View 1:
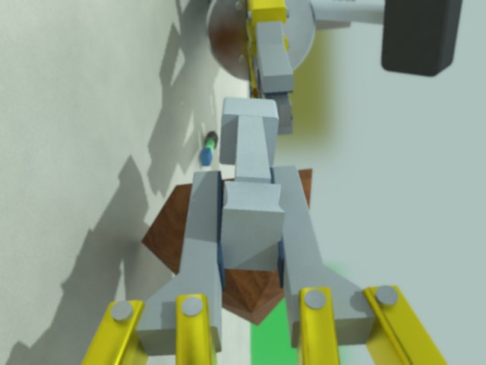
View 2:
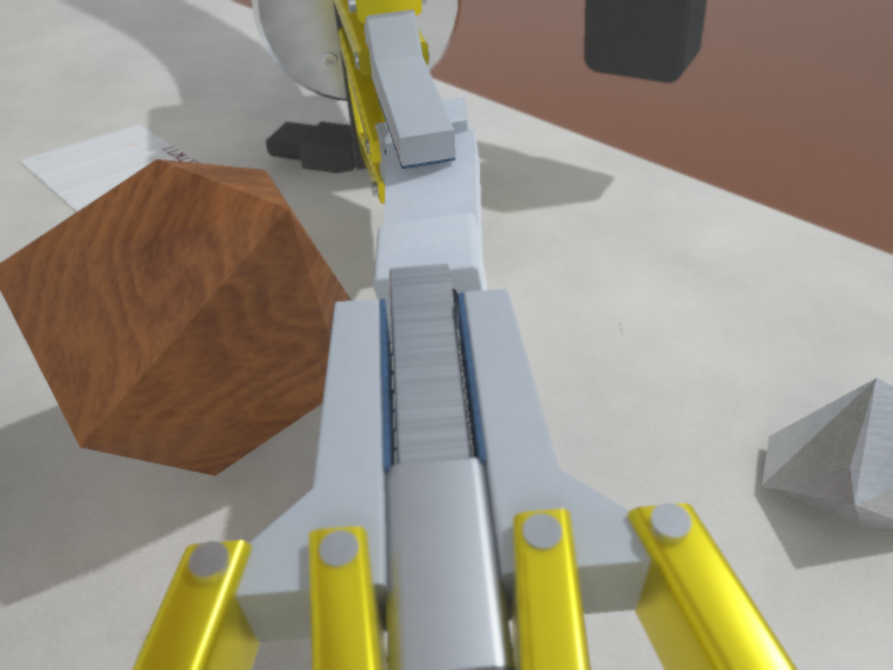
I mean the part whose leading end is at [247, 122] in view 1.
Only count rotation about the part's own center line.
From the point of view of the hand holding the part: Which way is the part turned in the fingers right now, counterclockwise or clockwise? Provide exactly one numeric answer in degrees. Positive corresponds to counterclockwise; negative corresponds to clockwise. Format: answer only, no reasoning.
-7.6
